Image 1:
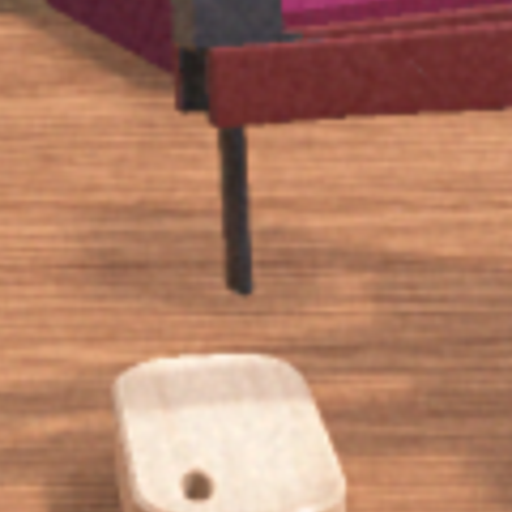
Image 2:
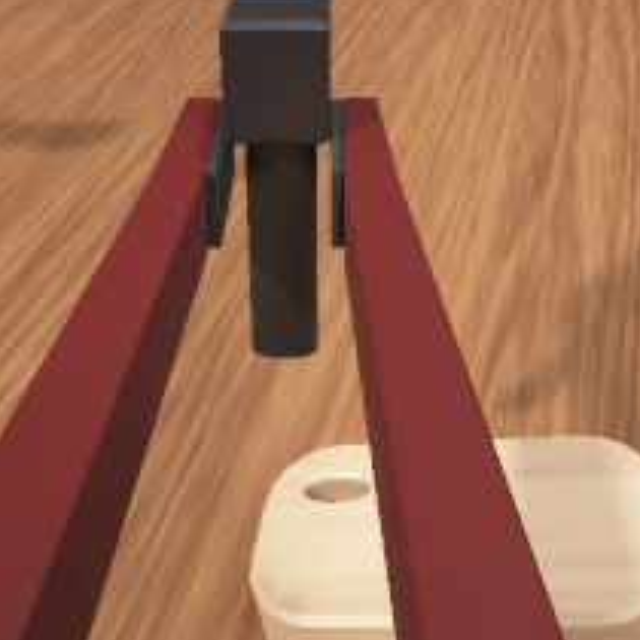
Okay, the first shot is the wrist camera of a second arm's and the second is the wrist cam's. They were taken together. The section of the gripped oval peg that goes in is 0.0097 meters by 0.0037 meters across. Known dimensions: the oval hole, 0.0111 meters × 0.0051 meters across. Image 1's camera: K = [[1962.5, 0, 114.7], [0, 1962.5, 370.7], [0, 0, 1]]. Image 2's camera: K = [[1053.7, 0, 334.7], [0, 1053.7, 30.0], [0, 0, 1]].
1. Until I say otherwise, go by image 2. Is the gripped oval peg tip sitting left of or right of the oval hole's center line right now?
Left
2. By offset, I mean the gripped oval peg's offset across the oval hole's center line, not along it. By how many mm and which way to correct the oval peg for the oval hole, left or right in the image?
2.8 mm right
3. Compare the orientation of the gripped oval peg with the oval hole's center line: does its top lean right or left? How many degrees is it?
10 degrees right
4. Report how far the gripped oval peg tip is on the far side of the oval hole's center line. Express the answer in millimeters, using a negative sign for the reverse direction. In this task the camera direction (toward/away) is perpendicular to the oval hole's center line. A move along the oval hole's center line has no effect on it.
-6.9
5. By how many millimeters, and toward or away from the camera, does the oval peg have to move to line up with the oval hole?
6.9 mm away from the camera.
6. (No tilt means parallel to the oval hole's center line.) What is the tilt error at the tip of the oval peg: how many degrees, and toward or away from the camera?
3° away from the camera
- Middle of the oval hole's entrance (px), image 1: (195, 484)
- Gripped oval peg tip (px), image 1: (239, 290)
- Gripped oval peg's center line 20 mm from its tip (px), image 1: (233, 163)
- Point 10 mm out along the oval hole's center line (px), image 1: (194, 429)
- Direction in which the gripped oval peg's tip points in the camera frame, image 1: [0.06, 0.97, 0.25]
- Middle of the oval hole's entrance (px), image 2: (336, 487)
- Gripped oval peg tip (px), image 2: (285, 351)
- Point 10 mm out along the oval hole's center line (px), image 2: (325, 440)
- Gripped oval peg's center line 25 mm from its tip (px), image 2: (282, 205)
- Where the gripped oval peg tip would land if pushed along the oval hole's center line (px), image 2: (327, 523)
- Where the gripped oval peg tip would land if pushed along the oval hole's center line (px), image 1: (240, 482)
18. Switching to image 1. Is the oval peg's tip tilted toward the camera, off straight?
Yes.
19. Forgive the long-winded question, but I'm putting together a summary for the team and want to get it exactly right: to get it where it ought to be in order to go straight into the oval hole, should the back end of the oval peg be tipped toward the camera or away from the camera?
Toward
